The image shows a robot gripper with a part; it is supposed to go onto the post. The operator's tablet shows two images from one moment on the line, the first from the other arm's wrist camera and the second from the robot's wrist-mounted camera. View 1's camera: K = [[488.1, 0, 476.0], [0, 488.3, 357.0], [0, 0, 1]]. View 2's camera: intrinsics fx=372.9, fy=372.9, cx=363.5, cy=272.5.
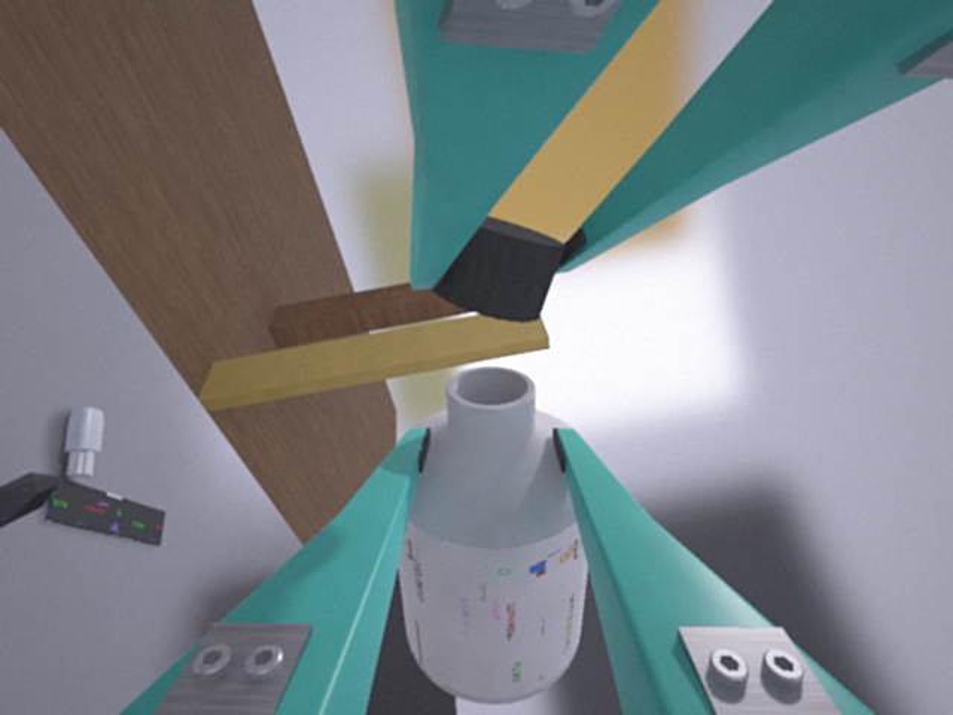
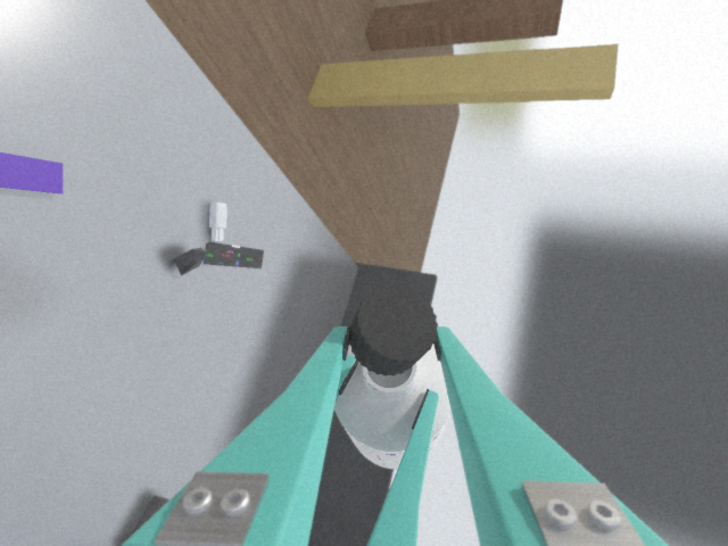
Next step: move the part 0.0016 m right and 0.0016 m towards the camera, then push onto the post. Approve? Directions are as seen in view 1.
Not yet. Tilt the part's back end 17° left and 4° towards the camera, pivoting on its leading end. Then make that move, and slide it straight on.
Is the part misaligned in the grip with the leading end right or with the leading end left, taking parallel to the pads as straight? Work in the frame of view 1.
Left
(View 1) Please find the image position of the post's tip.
[491, 385]
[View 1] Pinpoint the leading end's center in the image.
[485, 299]
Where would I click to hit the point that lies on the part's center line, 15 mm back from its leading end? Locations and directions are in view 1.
[498, 254]
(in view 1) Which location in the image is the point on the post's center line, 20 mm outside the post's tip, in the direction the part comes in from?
[490, 332]
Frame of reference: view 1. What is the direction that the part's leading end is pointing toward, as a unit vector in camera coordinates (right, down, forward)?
[-0.27, 0.89, 0.36]
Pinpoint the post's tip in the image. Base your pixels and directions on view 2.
[389, 365]
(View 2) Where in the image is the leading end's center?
[385, 338]
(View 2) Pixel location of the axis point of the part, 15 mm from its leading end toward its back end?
[393, 327]
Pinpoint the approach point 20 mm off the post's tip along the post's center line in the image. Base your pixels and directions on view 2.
[387, 351]
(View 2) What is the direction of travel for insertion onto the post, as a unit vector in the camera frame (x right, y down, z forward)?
[0.10, 0.56, 0.82]
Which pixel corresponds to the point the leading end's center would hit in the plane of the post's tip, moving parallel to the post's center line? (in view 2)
[387, 361]
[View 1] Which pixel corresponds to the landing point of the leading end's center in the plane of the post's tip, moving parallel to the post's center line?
[486, 383]
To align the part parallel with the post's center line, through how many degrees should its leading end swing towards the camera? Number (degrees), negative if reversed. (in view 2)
+5
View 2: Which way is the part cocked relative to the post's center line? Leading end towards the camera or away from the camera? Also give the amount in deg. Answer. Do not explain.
5° away
